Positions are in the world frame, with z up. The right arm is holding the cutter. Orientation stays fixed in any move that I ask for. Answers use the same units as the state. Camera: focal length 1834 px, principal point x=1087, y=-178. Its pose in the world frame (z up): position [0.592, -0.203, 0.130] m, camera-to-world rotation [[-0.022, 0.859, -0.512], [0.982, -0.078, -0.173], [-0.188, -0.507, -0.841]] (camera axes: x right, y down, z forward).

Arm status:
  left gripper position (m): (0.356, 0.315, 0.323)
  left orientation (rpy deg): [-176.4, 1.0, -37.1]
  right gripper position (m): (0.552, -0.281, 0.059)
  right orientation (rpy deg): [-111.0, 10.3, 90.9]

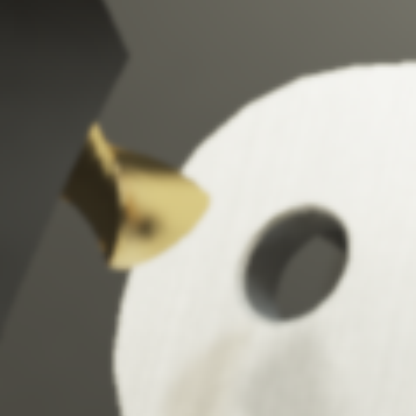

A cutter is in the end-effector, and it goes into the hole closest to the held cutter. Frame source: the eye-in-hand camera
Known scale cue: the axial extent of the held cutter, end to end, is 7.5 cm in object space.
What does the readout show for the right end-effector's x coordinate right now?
0.552 m

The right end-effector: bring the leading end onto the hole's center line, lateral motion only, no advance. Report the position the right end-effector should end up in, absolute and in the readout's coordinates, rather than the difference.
(0.552, -0.277, 0.059)

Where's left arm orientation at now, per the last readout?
[-176.4, 1.0, -37.1]

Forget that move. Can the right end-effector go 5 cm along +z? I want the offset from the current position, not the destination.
(0.000, 0.000, 0.050)
